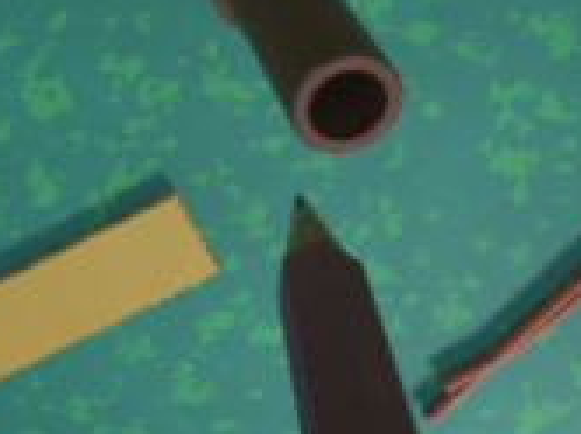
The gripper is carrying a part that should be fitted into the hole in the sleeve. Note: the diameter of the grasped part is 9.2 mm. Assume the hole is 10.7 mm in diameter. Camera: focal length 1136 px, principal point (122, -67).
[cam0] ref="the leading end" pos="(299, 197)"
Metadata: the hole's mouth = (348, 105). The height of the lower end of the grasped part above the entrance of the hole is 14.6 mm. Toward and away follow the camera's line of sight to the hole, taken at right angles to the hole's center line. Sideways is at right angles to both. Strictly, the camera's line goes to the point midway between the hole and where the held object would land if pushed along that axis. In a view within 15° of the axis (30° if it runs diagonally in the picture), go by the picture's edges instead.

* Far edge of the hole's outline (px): (363, 135)
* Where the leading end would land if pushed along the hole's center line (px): (265, 127)
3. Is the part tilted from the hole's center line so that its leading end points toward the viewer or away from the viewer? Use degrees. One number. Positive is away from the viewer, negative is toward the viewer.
15.1
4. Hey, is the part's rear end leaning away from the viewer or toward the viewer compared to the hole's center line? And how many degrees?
Toward, 15.1 degrees
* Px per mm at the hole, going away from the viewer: 6.3
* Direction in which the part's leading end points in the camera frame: [0.04, -0.22, 0.97]
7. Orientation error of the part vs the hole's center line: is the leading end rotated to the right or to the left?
Right
